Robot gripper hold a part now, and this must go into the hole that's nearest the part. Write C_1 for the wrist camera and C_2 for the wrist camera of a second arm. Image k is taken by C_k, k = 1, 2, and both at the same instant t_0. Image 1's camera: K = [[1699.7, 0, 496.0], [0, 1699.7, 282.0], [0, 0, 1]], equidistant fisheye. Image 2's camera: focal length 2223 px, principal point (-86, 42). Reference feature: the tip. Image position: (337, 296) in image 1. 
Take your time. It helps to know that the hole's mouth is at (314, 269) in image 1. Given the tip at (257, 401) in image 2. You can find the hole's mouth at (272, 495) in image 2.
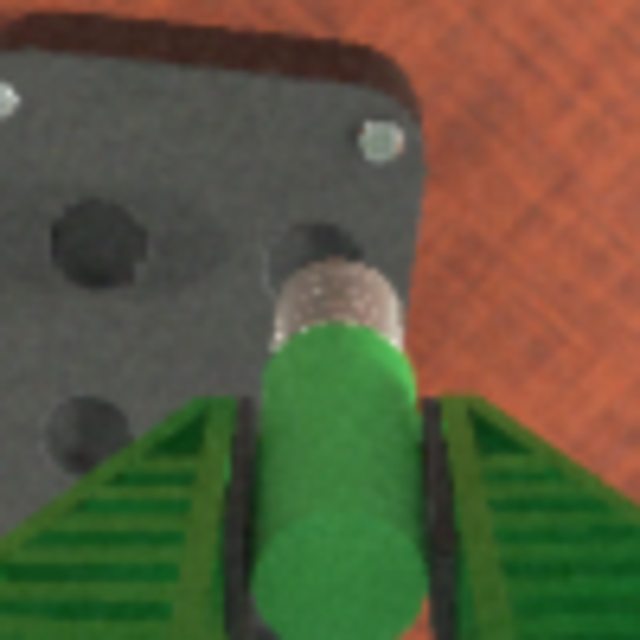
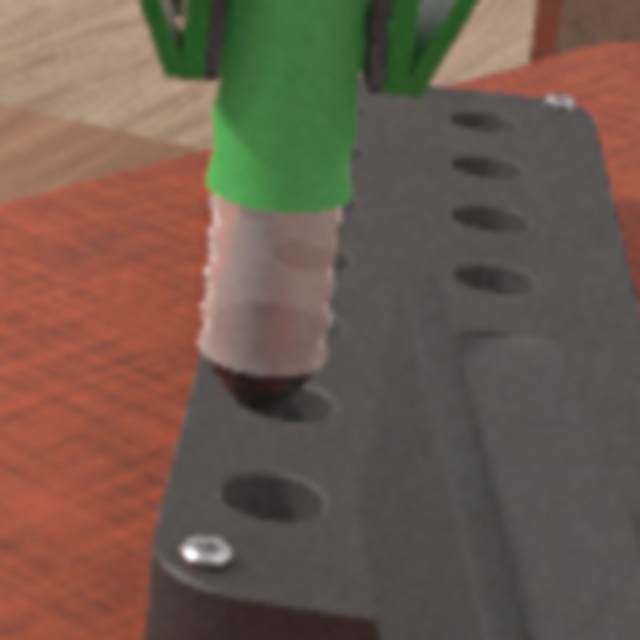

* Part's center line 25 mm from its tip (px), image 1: (338, 406)
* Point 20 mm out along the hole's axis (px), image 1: (312, 346)
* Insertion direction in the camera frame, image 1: [-0.09, -0.38, 0.92]
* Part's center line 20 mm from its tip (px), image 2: (276, 211)
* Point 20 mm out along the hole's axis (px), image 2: (291, 310)
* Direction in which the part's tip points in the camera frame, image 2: [-0.05, 0.96, 0.27]
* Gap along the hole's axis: 10.7 mm
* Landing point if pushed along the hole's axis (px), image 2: (248, 499)
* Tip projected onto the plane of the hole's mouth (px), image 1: (337, 258)

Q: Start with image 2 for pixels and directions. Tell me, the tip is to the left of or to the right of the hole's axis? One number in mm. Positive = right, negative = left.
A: -2.4

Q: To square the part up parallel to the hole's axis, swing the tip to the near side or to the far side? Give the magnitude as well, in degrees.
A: 0°

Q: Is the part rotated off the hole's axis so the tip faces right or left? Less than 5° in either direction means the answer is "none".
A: none

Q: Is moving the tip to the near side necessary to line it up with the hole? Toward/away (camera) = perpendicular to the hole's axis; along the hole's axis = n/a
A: No

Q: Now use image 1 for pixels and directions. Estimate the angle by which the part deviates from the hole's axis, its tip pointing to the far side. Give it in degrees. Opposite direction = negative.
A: 0
